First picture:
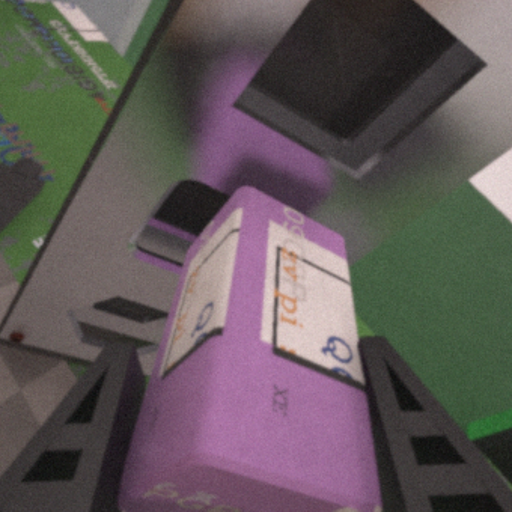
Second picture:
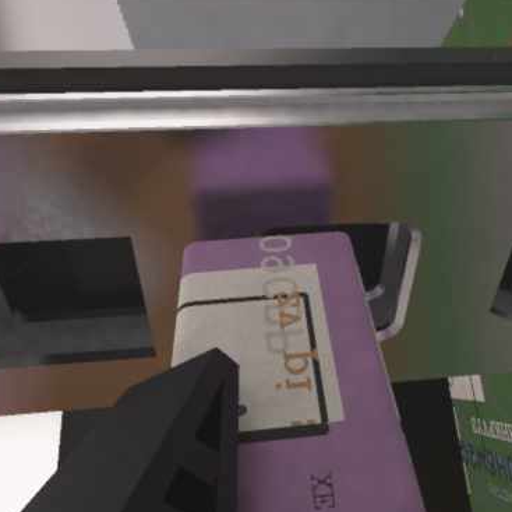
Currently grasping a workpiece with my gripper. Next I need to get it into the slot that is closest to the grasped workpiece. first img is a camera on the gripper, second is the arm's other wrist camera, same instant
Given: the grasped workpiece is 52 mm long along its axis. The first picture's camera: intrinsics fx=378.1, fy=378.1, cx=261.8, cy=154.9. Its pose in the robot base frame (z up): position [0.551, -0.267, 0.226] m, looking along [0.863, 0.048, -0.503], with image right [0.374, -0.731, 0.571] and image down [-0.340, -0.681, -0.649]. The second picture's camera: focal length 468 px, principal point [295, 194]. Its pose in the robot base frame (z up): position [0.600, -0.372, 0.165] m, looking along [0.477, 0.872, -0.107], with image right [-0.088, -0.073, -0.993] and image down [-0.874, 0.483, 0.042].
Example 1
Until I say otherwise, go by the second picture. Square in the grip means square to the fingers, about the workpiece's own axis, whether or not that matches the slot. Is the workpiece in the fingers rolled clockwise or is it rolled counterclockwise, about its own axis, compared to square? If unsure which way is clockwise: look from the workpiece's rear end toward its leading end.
clockwise
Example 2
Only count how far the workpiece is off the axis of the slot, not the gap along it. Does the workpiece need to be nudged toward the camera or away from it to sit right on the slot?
Away from it
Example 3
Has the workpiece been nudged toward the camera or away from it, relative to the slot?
Toward it
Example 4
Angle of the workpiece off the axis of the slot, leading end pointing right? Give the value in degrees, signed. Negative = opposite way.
1.1
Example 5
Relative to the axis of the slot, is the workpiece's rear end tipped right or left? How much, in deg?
1.1 degrees left
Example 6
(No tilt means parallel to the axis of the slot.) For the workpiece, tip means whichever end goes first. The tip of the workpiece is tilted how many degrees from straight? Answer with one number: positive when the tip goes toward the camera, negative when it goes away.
+5.3°
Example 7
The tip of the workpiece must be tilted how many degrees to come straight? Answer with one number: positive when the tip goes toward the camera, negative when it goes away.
-5.3°
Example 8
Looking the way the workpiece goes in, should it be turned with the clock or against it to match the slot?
With it
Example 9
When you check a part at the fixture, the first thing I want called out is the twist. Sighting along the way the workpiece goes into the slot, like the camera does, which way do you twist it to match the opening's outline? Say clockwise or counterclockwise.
clockwise
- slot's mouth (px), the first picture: [209, 241]
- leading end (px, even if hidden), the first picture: [263, 244]
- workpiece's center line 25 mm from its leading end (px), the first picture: [255, 336]
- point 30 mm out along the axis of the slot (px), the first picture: [195, 347]
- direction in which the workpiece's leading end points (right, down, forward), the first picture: [0.07, -0.57, 0.82]
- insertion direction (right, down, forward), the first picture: [-0.01, -0.62, 0.79]
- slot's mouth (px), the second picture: [331, 290]
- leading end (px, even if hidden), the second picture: [270, 288]
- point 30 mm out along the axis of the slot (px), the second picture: [361, 412]
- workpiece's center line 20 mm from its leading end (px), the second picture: [277, 379]
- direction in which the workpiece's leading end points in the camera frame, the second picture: [-0.11, -0.63, 0.77]
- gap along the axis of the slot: 6.8 mm
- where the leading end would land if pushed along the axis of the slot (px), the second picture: [268, 265]
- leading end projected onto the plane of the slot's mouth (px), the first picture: [263, 225]
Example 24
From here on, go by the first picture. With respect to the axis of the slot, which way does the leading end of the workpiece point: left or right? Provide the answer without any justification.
right
